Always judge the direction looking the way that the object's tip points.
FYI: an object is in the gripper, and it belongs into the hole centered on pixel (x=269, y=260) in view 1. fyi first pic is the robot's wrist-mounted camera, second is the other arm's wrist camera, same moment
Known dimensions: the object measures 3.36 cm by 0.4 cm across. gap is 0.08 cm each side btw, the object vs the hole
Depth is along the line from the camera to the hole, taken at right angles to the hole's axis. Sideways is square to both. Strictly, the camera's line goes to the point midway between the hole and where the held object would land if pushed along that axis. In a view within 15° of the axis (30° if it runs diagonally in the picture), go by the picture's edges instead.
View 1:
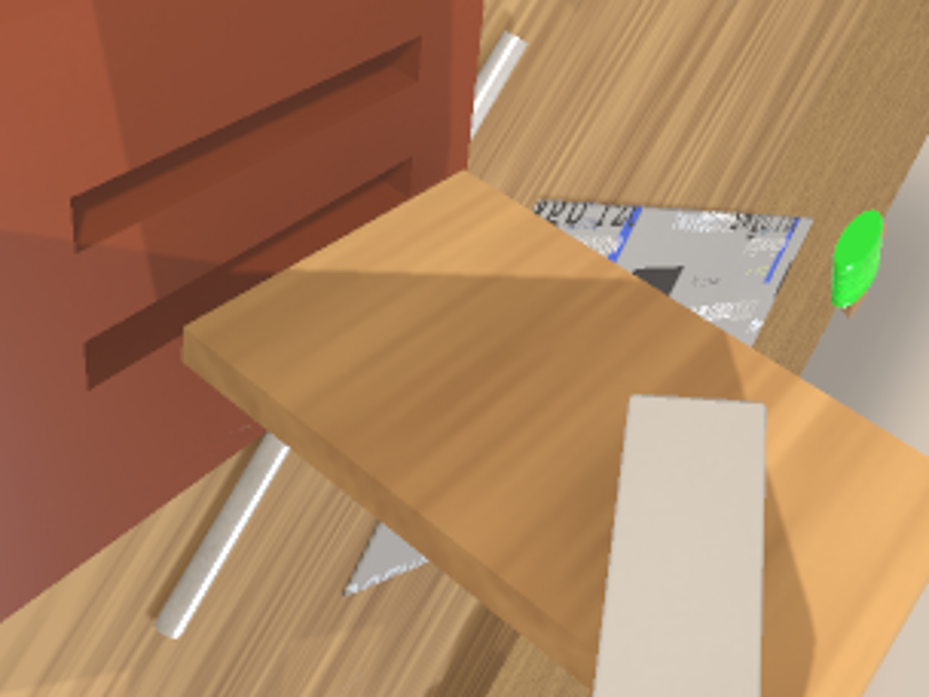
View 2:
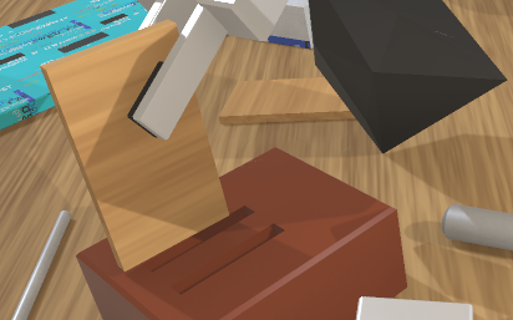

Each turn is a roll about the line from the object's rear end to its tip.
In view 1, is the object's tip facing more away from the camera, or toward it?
away
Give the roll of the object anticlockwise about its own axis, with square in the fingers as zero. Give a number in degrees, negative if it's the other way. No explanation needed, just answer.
-16
